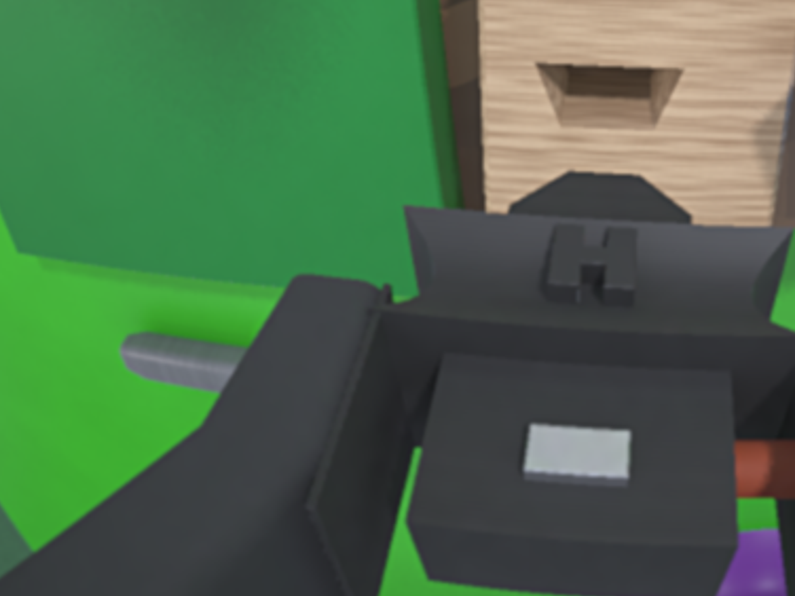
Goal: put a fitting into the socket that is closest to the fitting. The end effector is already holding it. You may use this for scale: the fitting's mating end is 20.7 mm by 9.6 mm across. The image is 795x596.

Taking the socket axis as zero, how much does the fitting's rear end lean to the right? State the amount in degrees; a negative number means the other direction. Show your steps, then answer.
Tip at (603, 184)
50 mm back along its center line: (570, 565)
If it were straight, that would be at (585, 531)
The difference has a component of 12.9 px to the left
At about 12.4 px/mm, that's 12.9 / 12.4 = 1.0 mm
Its rear end leans asin(1.0 / 50) = 1° that way, so its tip points to the right
=> -1

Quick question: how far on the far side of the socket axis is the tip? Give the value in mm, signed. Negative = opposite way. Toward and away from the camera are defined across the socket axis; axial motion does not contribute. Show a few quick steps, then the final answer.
Tip at (603, 184), socket at (608, 98)
Gap along the axis ≈ 28.0 mm
Pushed straight in, it lands at (608, 83)
Its miss has a component of 14.4 px nearer to the camera
Scale that way ≈ 5.67 px/mm
Offset = 14.4 / 5.67 = 2.5 mm
=> -2.5

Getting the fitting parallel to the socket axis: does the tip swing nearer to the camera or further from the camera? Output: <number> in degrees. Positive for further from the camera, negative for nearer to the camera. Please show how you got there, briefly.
Tip at (603, 184)
50 mm back along its center line: (570, 565)
If it were straight, that would be at (585, 531)
The difference has a component of 39.4 px further from the camera
At about 5.85 px/mm, that's 39.4 / 5.85 = 6.7 mm
Its rear end leans asin(6.7 / 50) = 8° that way, so its tip points nearer to the camera
=> +8
